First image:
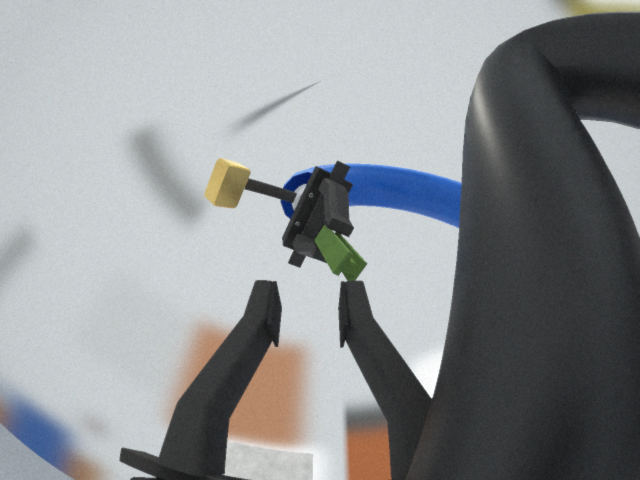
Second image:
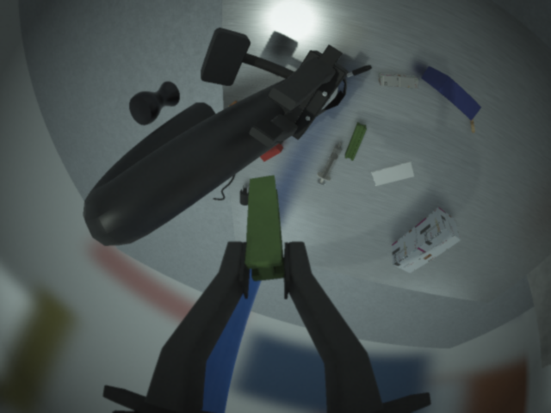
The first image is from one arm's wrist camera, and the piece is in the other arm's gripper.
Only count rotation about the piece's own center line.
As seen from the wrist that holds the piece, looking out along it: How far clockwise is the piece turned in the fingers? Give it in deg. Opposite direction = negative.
-8

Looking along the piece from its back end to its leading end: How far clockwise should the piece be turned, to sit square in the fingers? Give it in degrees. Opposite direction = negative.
8

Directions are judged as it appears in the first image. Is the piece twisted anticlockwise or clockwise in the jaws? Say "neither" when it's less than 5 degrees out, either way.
clockwise

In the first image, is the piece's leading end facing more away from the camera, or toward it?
toward
